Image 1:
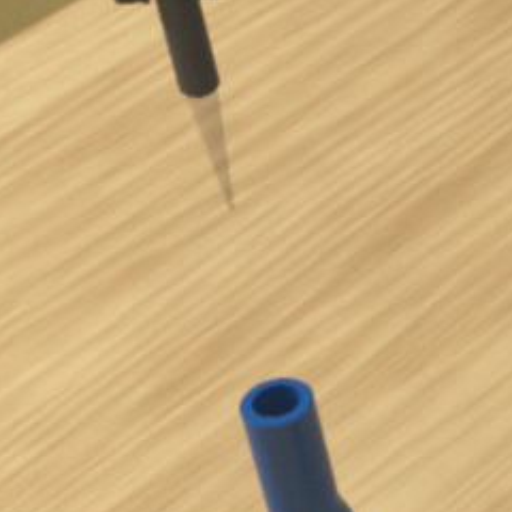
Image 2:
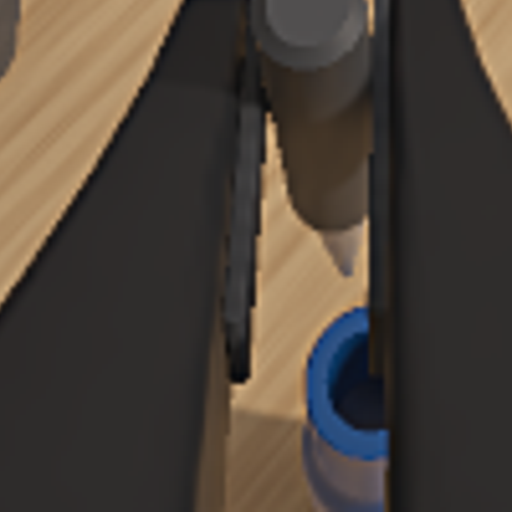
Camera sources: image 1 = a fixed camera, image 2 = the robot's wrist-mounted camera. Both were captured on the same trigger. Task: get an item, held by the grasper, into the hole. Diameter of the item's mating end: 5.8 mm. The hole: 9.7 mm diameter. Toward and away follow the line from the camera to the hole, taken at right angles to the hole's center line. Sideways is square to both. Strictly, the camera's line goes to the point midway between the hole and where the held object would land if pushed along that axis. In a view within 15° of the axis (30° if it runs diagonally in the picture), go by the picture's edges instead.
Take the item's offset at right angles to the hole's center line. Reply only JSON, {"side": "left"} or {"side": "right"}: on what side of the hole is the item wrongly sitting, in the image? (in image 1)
{"side": "right"}
